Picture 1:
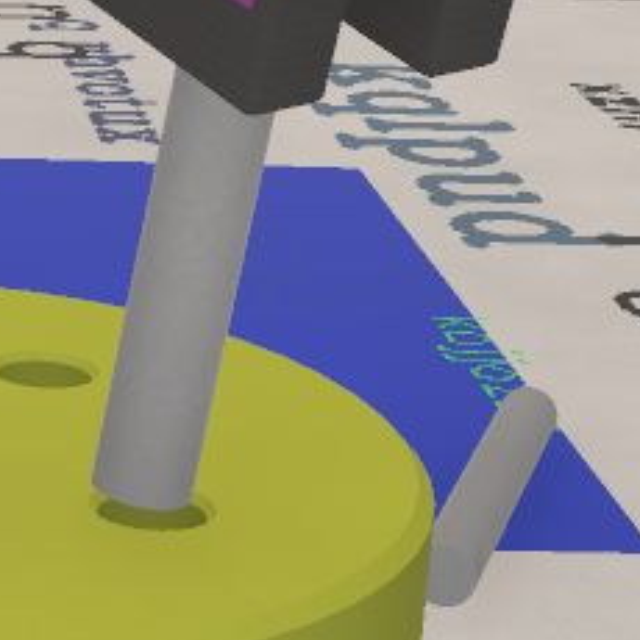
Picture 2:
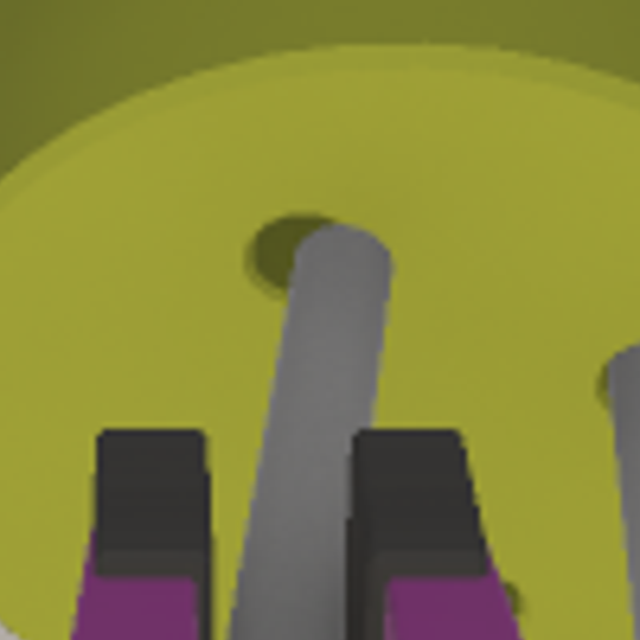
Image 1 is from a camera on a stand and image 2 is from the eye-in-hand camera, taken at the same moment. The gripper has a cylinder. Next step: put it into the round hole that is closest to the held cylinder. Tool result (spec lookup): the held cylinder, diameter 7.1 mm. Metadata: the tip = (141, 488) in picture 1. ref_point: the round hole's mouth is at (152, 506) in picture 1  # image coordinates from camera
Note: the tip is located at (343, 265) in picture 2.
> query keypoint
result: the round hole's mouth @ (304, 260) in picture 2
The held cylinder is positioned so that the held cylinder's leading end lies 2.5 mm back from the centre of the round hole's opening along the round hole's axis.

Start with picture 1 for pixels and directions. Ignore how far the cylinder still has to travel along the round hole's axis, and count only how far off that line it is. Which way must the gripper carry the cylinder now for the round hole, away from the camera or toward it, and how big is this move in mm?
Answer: Away from the camera, 3.2 mm.
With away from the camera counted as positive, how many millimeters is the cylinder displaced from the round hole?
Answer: -3.2 mm
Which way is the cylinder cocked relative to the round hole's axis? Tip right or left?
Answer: Left
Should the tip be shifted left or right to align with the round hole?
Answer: Right
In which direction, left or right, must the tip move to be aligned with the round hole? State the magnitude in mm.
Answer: 0.9 mm right
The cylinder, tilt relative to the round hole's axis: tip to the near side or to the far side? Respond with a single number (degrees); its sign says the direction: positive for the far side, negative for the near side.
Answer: 0
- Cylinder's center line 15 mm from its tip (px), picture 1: (183, 287)
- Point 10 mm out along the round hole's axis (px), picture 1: (162, 372)
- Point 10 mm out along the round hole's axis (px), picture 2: (302, 353)
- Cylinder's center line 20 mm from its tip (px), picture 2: (315, 443)
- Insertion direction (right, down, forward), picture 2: [0.06, -0.70, 0.71]
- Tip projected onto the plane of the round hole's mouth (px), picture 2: (343, 242)
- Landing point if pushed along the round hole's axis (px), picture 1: (138, 522)
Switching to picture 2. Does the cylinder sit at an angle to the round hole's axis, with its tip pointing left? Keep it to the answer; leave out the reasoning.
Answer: No
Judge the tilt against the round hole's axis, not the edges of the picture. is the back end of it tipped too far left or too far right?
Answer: left
